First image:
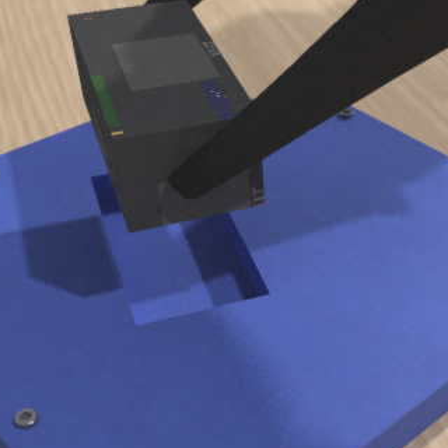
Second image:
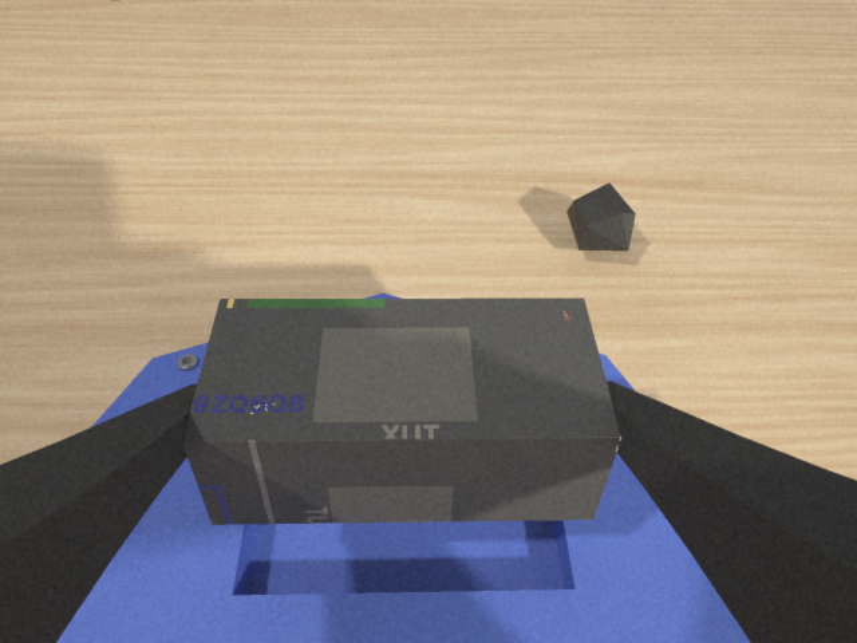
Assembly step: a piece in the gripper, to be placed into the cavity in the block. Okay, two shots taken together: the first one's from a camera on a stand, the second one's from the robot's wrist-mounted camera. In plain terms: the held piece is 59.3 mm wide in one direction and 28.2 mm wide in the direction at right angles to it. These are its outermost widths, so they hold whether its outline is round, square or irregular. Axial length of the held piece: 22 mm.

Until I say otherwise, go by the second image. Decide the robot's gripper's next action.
It's lined up and straight, so guide it straight in.
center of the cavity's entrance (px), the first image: (172, 230)
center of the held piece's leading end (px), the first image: (165, 146)
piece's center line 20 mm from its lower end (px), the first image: (155, 66)
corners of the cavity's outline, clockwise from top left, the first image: (90, 176), (201, 157), (270, 294), (135, 325)
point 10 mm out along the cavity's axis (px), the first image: (168, 197)
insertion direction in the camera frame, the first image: [-0.02, 0.77, 0.63]
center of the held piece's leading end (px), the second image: (404, 448)
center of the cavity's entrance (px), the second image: (404, 516)
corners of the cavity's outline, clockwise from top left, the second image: (256, 452), (550, 449), (575, 589), (232, 595)
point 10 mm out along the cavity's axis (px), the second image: (404, 488)
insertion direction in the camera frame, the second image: [-0.02, 0.71, 0.71]
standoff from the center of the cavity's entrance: 23.8 mm
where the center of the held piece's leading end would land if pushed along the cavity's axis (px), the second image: (404, 519)
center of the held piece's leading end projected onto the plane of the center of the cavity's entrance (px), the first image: (175, 230)
